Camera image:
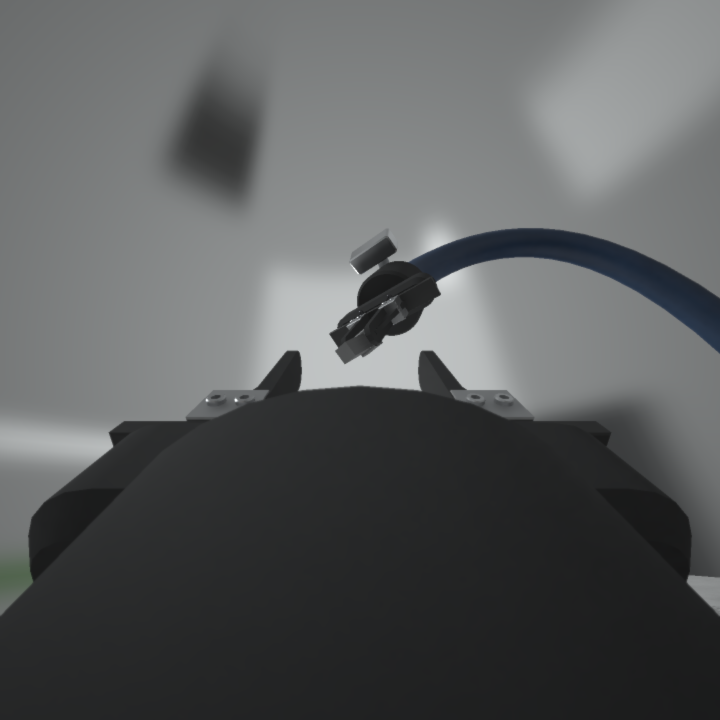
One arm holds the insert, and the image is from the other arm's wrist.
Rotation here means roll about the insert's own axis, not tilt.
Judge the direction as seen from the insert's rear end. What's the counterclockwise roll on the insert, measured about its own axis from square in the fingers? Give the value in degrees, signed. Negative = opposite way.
-12

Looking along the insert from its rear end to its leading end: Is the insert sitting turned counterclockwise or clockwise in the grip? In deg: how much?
Clockwise, 12°
